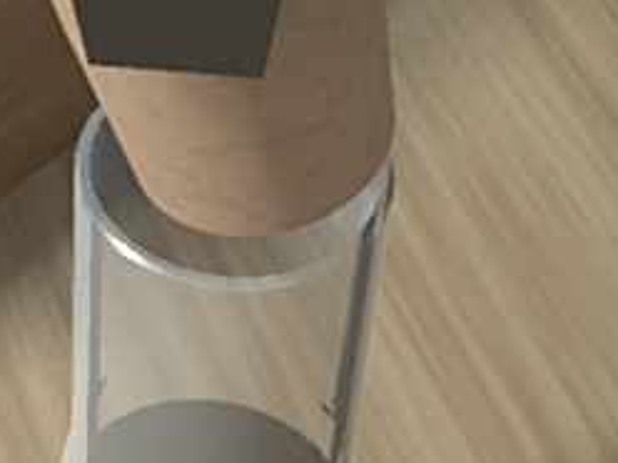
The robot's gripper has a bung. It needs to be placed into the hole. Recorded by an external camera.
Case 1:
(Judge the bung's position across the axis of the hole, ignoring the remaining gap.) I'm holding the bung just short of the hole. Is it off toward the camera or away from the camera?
It's off toward the camera.

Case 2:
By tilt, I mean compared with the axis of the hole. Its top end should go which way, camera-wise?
Away from the camera.

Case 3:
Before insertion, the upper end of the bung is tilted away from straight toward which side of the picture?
Left

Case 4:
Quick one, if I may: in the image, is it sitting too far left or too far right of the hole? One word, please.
right

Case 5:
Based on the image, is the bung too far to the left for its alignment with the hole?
No

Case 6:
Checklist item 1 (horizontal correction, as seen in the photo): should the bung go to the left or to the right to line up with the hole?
Left
